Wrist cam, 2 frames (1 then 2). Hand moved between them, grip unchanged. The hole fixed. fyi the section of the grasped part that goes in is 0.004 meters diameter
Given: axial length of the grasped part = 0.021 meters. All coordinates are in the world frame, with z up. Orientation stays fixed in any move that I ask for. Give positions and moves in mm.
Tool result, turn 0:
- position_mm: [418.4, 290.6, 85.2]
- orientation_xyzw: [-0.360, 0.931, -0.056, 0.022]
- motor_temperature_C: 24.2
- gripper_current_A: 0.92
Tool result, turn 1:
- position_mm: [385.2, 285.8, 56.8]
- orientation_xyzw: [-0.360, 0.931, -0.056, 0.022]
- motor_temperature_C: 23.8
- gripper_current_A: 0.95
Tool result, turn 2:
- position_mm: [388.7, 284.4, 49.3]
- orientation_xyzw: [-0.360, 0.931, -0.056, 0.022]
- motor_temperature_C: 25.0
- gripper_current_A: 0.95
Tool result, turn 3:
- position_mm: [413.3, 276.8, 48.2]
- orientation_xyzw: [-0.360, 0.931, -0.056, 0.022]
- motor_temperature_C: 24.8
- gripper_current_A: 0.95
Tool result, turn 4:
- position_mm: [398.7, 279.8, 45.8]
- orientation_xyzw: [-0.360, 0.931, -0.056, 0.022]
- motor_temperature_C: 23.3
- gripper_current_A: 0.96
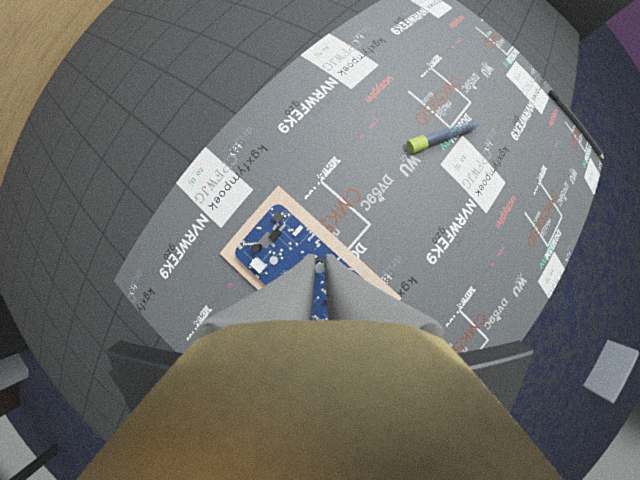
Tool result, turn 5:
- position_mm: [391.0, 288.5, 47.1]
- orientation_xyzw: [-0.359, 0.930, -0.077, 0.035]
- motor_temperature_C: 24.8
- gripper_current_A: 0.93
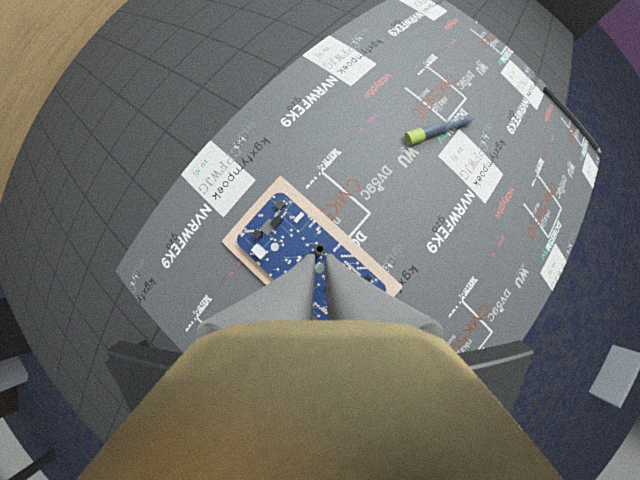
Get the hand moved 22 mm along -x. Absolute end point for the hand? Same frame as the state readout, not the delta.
[369.0, 288.5, 47.1]
